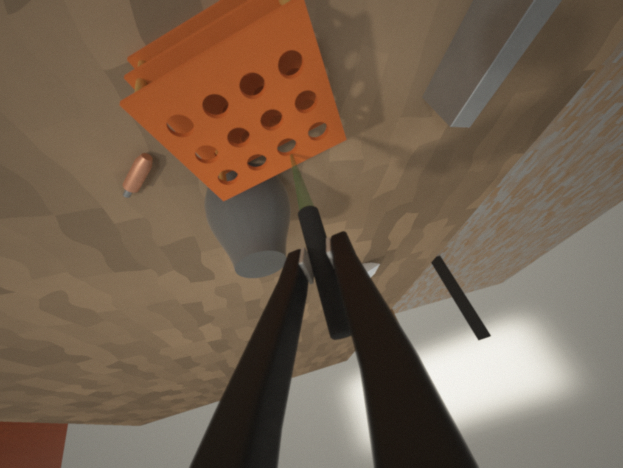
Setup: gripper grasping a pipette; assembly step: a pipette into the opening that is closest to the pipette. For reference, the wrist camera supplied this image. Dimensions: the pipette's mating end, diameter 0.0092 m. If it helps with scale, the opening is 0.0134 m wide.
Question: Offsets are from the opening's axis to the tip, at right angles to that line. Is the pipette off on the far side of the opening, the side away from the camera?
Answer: Yes

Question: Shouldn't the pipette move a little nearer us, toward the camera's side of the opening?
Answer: Yes

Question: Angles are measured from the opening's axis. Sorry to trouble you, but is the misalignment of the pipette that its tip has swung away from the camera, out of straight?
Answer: No

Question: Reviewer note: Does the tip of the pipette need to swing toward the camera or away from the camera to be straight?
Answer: The tip needs to swing 2° away from the camera.

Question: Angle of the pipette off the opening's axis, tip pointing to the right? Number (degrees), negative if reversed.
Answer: 3

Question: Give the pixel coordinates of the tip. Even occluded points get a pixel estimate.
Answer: (291, 155)

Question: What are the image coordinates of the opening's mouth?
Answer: (287, 147)

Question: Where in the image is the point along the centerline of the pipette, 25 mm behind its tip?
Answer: (299, 183)

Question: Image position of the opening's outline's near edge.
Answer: (284, 139)

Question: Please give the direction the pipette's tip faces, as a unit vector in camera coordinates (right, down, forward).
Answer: [-0.24, -0.83, 0.51]

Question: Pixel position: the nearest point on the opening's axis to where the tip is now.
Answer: (287, 148)

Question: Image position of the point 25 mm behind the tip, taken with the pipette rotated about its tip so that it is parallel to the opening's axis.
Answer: (301, 181)

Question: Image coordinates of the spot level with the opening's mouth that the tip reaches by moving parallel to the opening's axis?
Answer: (290, 153)
